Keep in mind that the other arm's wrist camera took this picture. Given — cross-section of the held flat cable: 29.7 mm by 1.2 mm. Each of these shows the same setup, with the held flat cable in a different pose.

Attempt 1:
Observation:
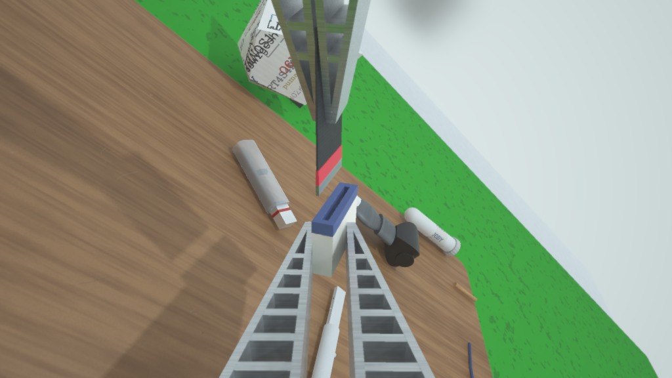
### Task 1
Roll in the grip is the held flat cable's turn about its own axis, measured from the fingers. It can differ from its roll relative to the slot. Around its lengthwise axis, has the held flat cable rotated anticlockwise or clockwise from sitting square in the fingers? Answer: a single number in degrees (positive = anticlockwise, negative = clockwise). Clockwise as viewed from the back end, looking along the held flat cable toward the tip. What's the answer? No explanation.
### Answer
0
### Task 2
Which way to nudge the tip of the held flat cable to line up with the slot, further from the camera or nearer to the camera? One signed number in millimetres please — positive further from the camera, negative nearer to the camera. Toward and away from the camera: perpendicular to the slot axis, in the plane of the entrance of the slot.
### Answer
0.4
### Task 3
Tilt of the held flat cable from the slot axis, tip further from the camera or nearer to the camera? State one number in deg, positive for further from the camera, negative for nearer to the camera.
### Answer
0
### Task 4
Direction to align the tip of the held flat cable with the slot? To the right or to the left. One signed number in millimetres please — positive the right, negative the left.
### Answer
3.2
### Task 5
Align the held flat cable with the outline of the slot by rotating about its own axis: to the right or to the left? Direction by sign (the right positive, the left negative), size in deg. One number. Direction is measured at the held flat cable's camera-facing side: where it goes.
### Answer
0
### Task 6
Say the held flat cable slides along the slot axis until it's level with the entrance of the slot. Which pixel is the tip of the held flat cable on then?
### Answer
(329, 201)

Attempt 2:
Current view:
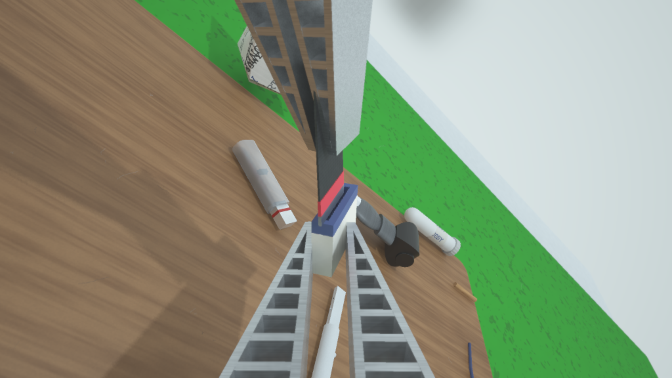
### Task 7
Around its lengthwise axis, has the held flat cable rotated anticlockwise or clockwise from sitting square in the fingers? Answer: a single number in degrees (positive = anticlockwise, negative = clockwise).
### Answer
18
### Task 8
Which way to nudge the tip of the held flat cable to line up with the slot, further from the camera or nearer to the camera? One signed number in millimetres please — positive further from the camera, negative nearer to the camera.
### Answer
5.9
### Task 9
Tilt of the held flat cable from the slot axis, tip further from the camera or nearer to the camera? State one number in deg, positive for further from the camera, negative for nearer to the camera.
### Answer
-1
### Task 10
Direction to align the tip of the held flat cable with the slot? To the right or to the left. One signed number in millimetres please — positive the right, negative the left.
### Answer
1.8
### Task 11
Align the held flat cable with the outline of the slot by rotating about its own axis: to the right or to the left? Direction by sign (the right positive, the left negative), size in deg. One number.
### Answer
0
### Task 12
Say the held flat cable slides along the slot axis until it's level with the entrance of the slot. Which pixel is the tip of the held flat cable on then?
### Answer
(332, 208)

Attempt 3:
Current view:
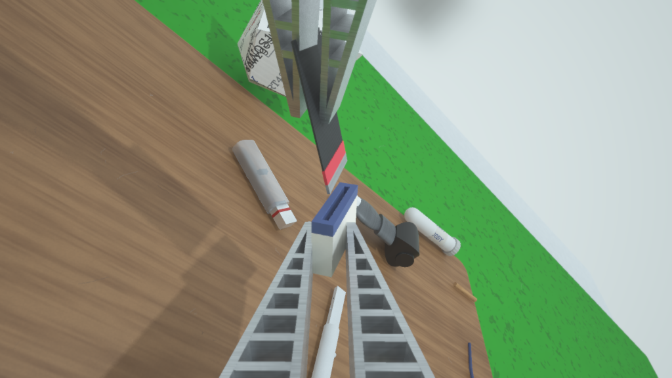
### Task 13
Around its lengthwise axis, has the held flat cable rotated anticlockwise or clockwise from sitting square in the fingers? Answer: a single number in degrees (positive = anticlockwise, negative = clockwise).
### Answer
1
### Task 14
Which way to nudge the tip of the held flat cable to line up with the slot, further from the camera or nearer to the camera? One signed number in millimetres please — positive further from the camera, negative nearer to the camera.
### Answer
-7.5
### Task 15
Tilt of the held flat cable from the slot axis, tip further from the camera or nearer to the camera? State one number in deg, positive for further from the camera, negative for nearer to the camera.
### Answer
2
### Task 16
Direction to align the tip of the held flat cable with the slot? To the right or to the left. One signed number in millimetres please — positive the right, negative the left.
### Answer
-0.1
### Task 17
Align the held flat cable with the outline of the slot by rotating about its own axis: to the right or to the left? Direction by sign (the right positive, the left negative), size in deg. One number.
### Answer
-2
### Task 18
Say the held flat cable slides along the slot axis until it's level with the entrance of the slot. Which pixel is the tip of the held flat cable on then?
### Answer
(337, 193)

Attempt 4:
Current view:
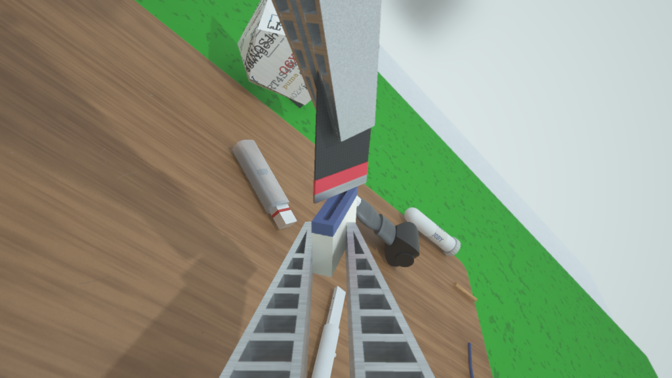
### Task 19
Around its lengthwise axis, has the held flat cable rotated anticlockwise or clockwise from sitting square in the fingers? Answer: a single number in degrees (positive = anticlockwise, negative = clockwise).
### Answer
11
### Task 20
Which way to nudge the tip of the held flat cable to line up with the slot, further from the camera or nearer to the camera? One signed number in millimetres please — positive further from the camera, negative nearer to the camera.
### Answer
-2.6
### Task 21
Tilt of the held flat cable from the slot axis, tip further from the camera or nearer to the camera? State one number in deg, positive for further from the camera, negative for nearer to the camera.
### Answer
2
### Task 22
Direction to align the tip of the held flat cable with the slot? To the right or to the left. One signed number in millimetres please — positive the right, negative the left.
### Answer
-1.5
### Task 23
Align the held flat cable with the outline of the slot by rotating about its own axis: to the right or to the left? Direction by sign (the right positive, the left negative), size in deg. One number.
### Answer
29
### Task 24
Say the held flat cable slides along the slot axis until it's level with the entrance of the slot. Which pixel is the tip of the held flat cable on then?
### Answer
(340, 198)

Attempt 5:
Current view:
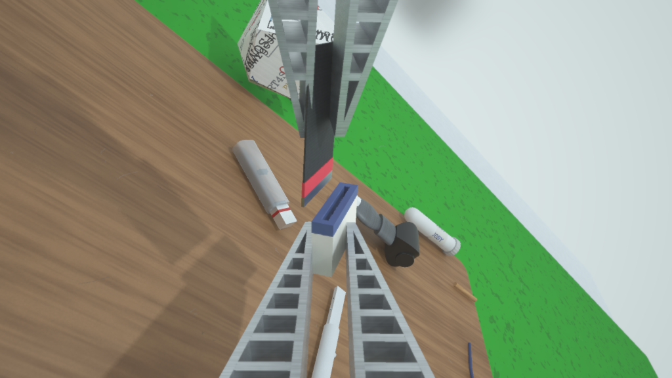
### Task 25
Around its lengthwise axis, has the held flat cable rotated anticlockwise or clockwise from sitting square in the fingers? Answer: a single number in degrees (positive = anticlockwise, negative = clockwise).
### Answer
-31
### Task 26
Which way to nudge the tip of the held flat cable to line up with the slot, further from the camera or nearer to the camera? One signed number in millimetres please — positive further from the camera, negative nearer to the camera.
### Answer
-0.6
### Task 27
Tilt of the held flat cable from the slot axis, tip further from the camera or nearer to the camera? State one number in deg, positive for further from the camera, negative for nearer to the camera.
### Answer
0
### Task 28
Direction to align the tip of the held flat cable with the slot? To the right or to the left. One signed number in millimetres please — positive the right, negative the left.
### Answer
8.0
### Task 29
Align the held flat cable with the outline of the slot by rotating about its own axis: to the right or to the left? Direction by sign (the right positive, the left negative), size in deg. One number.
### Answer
3
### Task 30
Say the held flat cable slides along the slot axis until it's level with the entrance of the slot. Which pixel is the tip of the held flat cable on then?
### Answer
(317, 200)

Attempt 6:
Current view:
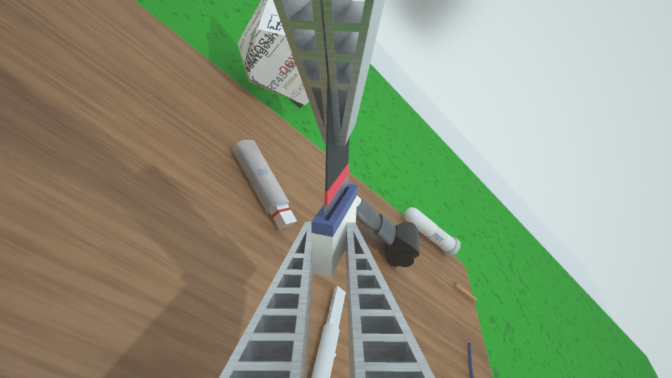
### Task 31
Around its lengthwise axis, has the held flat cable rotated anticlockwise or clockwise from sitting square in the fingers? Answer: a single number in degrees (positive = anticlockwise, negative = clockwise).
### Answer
0
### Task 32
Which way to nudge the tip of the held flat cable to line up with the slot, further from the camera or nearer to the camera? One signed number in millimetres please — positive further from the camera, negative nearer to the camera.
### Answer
0.0
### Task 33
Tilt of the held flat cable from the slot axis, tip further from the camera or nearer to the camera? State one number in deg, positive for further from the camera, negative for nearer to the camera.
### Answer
0
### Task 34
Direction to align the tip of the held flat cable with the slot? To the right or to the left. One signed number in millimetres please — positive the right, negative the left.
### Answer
0.0
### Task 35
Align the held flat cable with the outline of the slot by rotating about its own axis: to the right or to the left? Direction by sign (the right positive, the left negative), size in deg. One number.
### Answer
0
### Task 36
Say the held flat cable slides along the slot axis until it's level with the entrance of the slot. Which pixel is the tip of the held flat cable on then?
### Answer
(336, 201)

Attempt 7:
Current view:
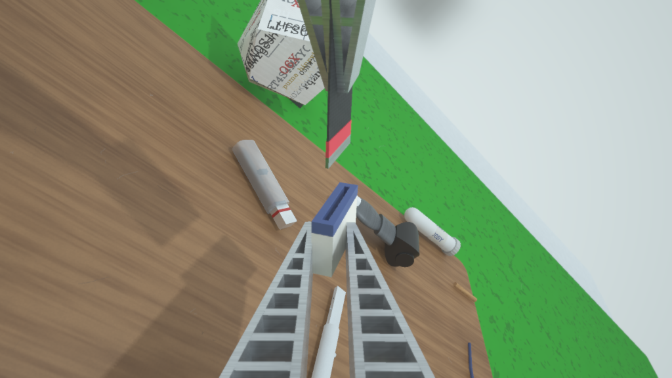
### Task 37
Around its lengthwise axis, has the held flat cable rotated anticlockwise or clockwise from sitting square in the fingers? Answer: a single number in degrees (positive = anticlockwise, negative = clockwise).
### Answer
0
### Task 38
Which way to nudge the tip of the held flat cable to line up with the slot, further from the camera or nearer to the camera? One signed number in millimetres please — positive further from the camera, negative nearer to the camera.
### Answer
0.0
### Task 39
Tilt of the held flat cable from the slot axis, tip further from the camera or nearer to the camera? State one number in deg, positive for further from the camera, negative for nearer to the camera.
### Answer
0
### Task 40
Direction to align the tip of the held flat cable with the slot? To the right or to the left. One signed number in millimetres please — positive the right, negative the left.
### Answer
0.0
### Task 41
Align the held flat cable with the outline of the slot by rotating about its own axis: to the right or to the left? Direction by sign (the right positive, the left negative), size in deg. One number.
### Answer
0
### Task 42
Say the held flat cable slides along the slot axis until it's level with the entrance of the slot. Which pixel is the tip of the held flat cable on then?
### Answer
(336, 201)

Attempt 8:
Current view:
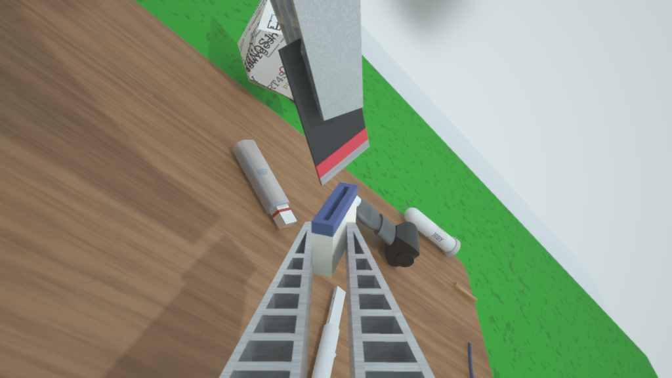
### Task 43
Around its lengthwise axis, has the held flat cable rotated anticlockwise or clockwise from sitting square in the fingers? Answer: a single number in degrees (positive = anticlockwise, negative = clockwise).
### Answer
22
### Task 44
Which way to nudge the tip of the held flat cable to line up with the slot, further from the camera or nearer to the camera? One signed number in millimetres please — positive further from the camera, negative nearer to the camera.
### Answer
-11.0
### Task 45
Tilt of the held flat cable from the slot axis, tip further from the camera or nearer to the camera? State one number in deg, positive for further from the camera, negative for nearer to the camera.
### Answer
16
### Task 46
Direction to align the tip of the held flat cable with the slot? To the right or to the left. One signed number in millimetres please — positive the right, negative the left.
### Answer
-3.1
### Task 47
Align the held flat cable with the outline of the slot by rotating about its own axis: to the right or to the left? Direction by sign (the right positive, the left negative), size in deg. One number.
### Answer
29
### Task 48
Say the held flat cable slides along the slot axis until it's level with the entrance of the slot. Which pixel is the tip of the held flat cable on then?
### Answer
(344, 190)
